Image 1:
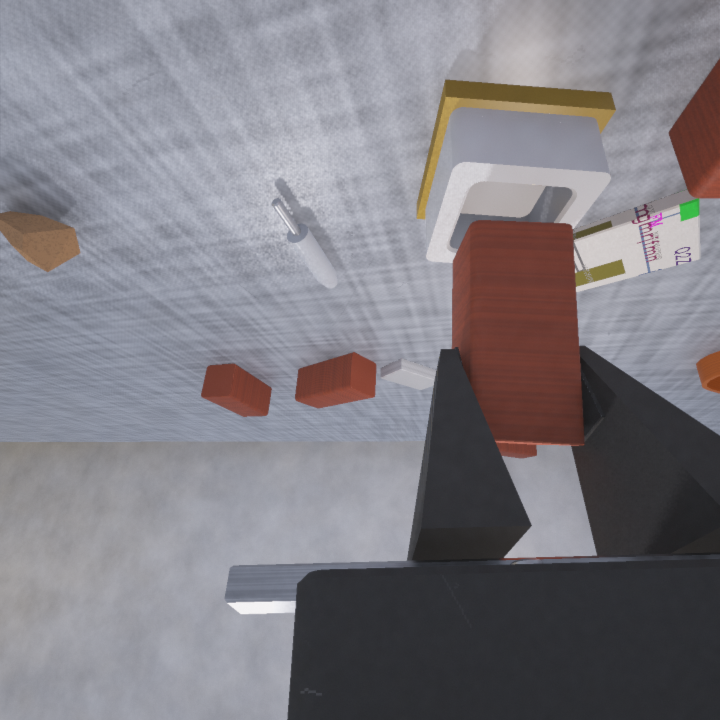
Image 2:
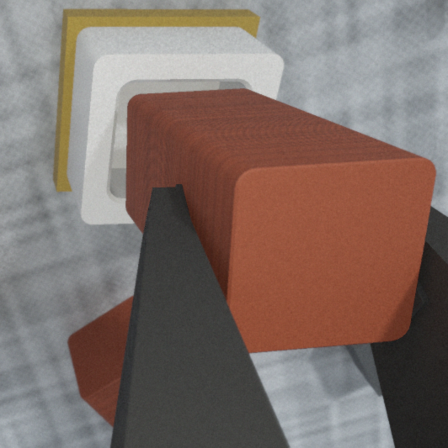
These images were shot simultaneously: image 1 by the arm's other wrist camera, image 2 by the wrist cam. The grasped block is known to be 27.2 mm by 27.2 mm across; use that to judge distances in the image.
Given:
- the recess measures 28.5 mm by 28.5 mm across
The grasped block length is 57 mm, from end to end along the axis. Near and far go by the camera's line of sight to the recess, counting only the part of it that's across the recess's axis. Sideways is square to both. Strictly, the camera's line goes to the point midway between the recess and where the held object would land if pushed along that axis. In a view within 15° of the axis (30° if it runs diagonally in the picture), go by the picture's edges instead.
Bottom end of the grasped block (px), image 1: (506, 245)
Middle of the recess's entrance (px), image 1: (505, 223)
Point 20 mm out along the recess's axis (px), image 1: (511, 279)
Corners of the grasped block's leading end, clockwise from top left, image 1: (472, 218), (576, 222), (534, 267), (450, 263)
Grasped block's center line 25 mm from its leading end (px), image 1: (508, 326)
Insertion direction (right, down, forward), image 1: [0.06, -0.92, 0.39]
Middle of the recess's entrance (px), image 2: (177, 144)
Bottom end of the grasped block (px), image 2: (188, 154)
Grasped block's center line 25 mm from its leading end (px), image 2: (234, 189)
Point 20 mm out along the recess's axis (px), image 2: (208, 186)
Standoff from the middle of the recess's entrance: 7.3 mm
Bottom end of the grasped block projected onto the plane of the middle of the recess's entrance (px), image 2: (178, 140)
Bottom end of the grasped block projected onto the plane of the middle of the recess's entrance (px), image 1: (504, 226)

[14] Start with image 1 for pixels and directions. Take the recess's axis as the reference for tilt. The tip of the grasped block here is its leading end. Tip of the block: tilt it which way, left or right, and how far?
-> 4° to the left

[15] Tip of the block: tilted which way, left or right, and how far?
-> 4° to the right

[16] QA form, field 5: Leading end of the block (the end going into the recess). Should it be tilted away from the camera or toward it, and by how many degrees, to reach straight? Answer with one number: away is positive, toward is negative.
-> 11°

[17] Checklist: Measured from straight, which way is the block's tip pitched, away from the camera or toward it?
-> The tip is pitched 11° toward the camera.

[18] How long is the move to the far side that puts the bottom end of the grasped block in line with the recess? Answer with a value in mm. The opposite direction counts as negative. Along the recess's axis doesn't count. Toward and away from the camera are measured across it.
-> -0.9

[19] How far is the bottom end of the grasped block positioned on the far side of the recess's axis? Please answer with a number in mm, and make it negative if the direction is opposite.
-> 0.9

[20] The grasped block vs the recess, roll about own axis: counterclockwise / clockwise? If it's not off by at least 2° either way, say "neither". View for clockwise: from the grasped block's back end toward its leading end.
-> Counterclockwise

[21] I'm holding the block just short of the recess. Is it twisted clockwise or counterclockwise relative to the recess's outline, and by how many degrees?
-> Counterclockwise, 3 degrees.
